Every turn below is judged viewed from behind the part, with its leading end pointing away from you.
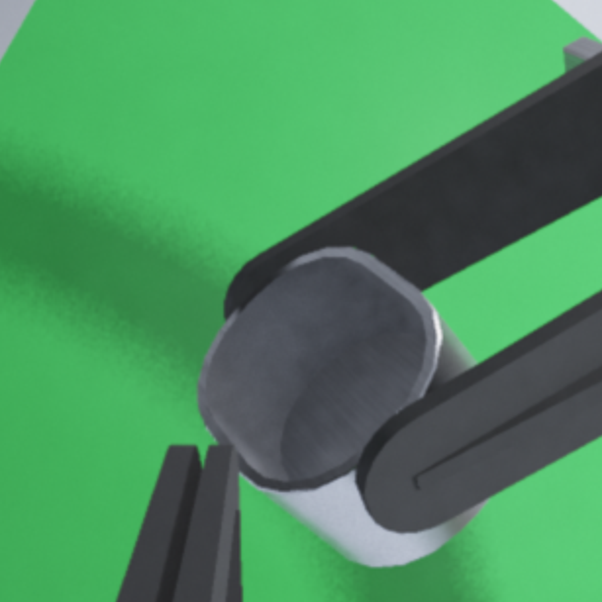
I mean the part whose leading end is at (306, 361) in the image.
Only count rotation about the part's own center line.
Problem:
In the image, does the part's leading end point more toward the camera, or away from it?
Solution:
toward
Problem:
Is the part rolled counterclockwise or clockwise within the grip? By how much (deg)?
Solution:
3 deg clockwise
